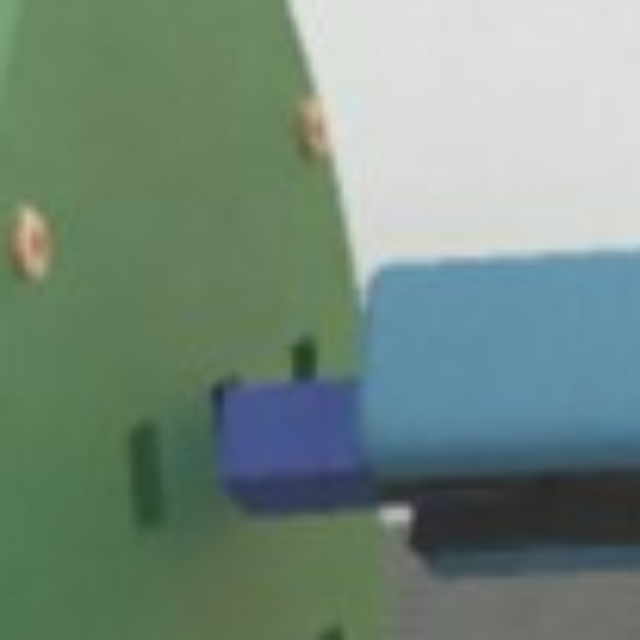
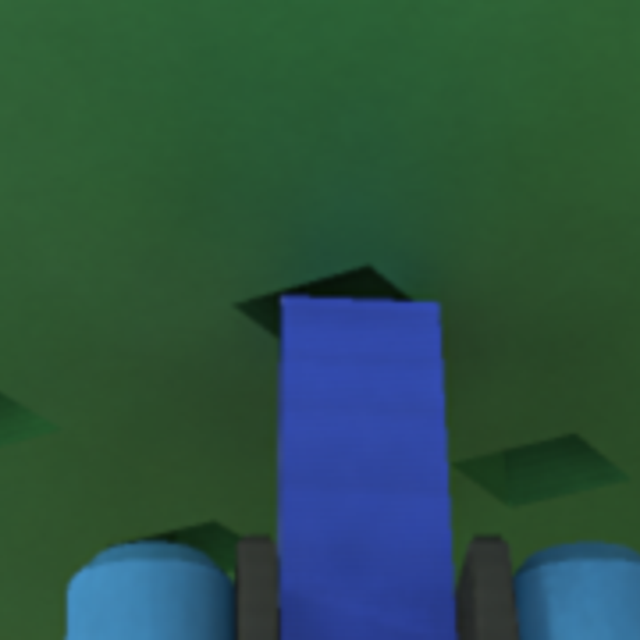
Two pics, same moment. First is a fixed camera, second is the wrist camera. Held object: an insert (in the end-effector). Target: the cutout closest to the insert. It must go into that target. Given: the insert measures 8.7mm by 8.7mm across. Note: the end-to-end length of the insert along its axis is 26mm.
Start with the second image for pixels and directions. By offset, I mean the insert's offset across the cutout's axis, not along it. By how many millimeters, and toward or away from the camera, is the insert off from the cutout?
2 mm away from the camera.
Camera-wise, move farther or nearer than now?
Nearer
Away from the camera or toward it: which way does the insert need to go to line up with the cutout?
toward
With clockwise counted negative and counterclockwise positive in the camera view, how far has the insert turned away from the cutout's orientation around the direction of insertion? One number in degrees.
-33°
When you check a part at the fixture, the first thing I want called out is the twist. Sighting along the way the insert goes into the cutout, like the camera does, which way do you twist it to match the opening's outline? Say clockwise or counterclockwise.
counterclockwise
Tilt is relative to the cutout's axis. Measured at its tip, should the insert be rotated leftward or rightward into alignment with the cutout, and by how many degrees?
Leftward, 3°
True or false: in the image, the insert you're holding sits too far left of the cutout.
False
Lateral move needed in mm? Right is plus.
-1 mm
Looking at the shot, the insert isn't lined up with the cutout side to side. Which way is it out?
Right
